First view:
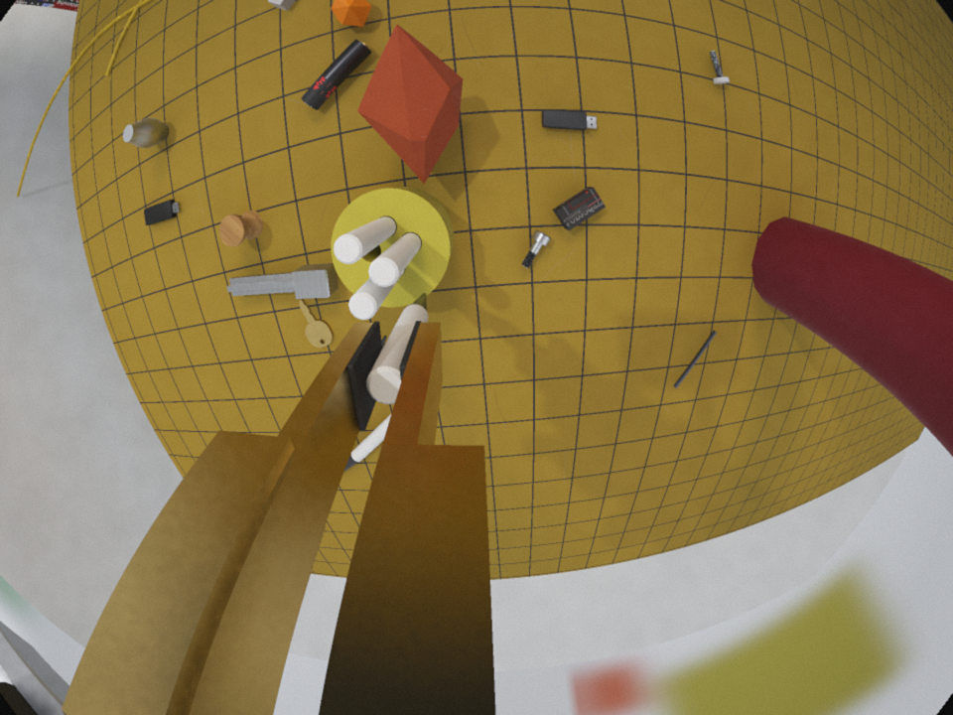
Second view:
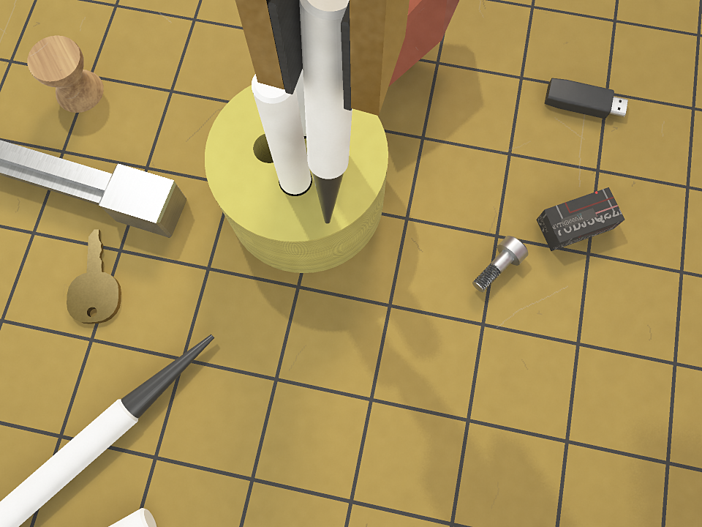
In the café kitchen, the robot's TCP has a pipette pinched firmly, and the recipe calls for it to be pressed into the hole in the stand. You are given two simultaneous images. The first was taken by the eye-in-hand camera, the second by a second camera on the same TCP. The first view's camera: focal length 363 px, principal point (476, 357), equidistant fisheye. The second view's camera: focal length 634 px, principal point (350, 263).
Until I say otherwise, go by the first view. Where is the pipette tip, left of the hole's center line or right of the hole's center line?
right

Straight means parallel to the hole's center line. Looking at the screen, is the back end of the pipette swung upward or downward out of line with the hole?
upward

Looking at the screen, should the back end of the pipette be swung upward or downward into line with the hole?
downward

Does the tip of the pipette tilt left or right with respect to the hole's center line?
left

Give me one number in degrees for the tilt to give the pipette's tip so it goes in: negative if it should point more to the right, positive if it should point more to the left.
-2°

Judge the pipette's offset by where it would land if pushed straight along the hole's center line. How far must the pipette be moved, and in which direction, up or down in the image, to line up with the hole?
23.0 mm up

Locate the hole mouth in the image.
(370, 251)

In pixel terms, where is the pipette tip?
(424, 294)

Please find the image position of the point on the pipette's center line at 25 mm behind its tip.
(419, 306)

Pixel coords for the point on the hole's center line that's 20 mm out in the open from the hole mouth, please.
(360, 259)

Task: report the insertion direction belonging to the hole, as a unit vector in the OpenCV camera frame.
[-0.01, -0.46, 0.89]

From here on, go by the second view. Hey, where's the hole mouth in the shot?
(269, 147)

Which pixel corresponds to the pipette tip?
(327, 220)

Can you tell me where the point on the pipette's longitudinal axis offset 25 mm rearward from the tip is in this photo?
(327, 187)

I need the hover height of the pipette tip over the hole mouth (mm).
7.4 mm

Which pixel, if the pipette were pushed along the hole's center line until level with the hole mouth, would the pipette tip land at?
(328, 228)

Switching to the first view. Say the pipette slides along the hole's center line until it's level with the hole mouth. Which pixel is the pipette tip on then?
(426, 290)
